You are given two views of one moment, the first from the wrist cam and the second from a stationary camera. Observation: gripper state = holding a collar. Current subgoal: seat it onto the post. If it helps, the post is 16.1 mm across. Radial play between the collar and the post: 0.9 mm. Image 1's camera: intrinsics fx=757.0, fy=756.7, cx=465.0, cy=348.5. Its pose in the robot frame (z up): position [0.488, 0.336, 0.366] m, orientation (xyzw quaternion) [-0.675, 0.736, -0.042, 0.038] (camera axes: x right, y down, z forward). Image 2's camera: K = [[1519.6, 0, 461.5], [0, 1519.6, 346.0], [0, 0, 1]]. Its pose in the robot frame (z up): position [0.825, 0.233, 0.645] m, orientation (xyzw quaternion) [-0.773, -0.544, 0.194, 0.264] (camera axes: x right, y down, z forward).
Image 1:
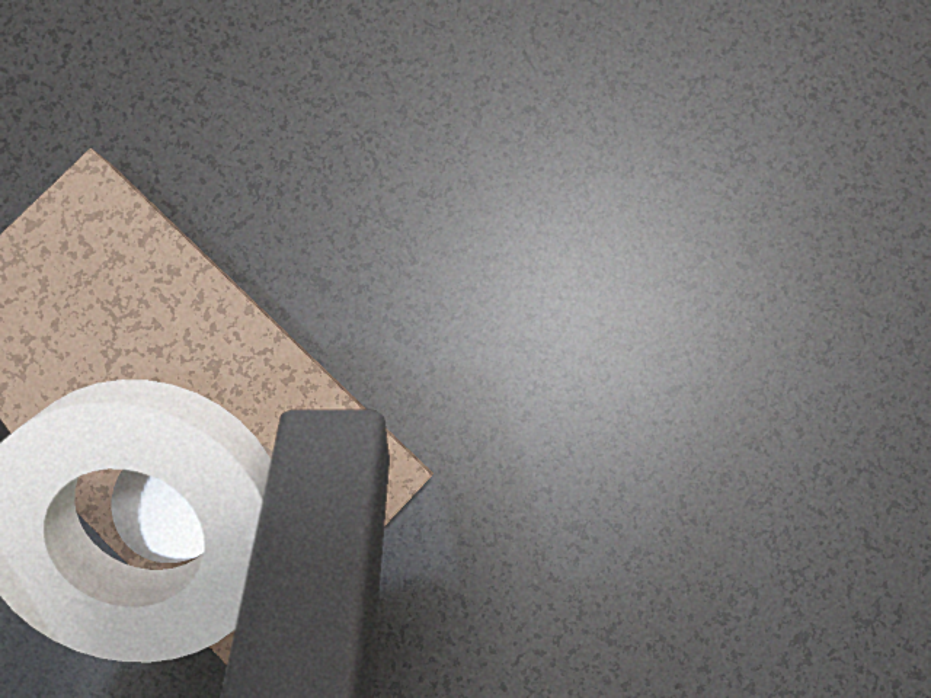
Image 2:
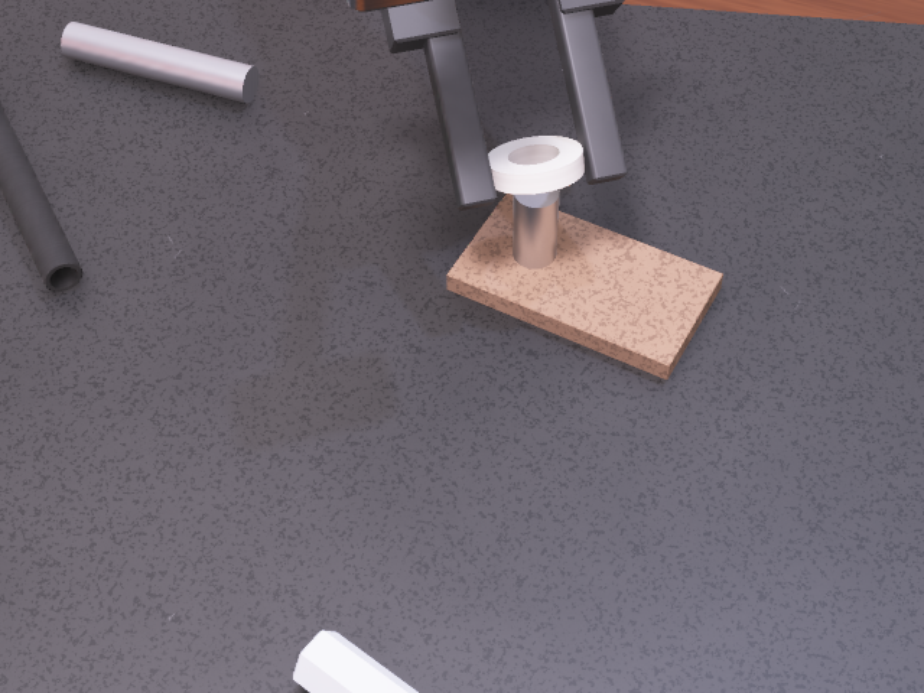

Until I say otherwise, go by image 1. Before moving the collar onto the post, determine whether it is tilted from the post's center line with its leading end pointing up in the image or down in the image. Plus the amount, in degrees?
Up, 23 deg
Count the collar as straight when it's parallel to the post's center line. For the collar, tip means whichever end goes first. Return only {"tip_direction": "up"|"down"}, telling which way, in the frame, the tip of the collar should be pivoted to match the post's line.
{"tip_direction": "down"}
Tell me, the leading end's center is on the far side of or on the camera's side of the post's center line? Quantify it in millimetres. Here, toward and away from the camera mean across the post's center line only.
Camera's side, 0.4 mm
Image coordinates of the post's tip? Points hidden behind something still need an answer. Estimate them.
(171, 501)
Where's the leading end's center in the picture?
(148, 506)
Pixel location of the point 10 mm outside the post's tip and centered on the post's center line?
(139, 509)
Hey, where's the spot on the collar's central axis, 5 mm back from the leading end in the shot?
(132, 528)
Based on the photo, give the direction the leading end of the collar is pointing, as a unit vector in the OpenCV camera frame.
[-0.03, -0.30, 0.95]
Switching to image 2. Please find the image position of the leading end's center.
(536, 174)
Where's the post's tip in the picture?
(536, 191)
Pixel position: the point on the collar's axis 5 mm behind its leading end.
(534, 161)
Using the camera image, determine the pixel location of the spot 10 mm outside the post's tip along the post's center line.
(537, 170)
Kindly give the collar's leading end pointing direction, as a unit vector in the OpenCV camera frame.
[0.14, 0.87, 0.48]
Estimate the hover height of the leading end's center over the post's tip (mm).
8.3 mm
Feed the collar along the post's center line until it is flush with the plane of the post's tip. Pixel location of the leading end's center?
(535, 191)
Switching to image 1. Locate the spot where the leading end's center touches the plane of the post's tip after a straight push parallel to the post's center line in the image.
(174, 501)
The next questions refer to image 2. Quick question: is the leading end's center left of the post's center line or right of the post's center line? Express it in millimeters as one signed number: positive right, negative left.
-0.4
